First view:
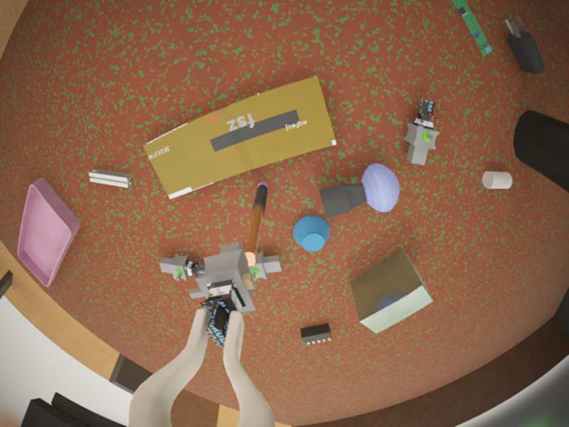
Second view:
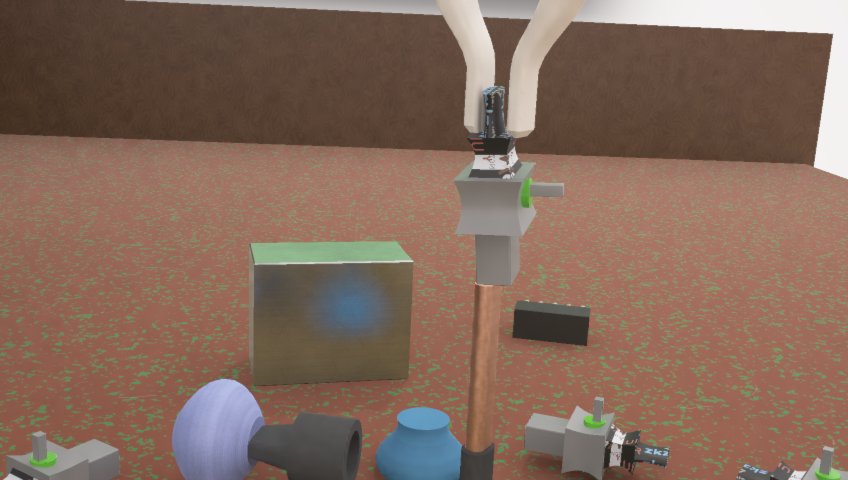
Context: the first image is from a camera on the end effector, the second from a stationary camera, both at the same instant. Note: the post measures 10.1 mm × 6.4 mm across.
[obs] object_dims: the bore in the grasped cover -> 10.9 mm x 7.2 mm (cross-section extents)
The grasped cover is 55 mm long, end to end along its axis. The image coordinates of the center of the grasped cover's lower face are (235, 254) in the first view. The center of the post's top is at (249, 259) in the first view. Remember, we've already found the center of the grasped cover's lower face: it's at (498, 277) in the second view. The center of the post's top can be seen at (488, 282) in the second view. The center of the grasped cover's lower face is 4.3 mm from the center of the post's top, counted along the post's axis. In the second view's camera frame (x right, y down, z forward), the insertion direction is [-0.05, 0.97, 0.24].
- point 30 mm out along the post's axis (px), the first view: (242, 300)
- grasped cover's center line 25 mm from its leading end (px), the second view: (496, 194)
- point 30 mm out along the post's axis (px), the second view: (495, 185)
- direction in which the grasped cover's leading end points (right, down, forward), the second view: [0.05, 0.95, 0.30]
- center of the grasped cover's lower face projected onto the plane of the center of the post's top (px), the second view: (497, 291)
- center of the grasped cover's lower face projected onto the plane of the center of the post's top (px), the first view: (236, 248)
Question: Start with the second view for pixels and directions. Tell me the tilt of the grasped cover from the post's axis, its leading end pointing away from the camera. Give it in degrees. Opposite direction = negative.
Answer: +4
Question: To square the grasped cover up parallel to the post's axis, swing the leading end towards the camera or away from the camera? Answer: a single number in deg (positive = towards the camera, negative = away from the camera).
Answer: +4
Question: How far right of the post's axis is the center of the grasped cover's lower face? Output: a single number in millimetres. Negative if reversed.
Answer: +3
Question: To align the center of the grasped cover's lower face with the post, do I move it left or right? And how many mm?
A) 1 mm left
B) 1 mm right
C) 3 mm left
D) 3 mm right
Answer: C
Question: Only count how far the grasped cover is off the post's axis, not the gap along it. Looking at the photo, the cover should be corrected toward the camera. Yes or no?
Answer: No
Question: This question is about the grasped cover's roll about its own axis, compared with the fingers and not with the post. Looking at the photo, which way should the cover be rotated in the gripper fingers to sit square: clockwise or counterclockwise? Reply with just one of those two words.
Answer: clockwise
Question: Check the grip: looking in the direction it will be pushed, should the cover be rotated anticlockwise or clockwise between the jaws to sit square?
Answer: It should be rotated clockwise between the jaws.
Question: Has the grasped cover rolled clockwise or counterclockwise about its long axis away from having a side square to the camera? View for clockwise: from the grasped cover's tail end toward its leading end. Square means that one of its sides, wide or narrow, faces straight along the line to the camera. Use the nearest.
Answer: clockwise
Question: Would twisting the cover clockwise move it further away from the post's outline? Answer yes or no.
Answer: No
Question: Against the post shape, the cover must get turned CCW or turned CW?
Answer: CW
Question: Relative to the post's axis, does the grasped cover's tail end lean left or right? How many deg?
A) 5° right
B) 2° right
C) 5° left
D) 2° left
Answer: C
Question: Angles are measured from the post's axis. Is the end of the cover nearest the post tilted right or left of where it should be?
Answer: right
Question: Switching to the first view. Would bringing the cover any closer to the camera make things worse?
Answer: Yes
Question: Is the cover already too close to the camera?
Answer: Yes
